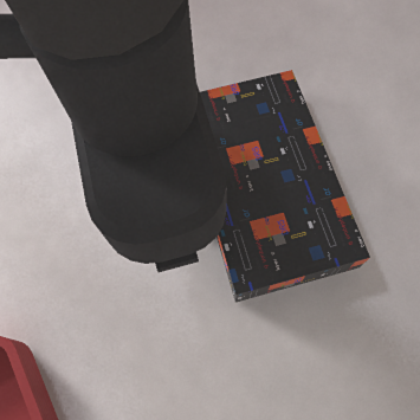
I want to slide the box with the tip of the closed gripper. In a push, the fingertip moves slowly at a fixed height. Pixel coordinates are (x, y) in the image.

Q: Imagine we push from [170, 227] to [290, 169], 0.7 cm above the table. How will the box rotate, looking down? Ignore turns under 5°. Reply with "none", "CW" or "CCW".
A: none
